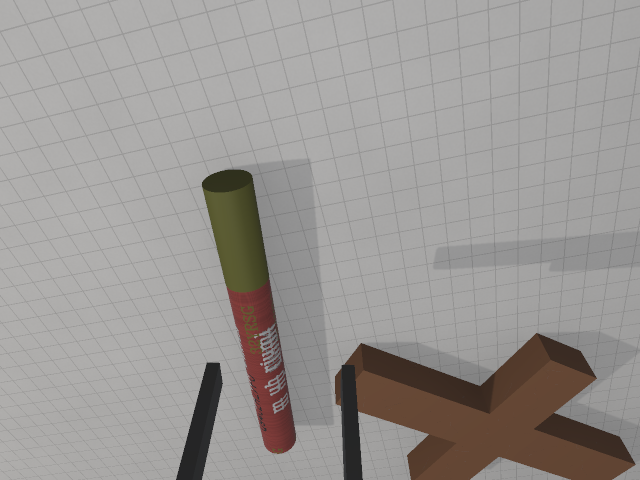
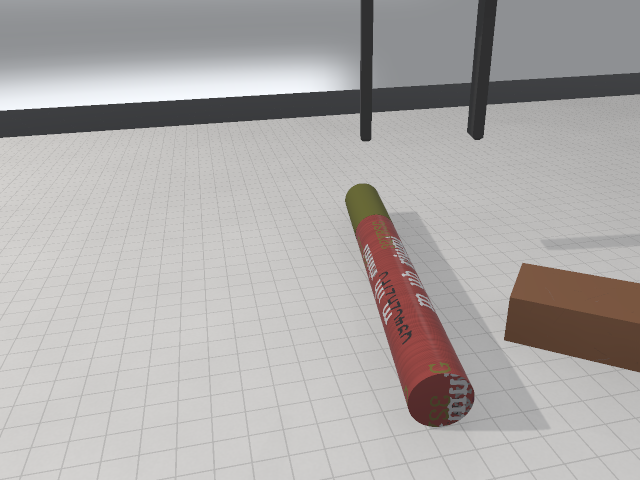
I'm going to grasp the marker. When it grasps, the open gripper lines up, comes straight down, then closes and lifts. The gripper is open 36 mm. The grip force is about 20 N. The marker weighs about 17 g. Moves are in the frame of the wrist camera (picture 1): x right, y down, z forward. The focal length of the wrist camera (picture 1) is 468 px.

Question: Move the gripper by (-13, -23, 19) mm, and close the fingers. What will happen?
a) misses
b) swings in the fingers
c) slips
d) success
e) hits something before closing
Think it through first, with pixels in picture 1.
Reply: Open fingertips: (195, 288) and (300, 290)
Their height above the table: 19 mm
Way in: clear.
Between the pads: nothing. They close 3 mm short of it.
Answer: a
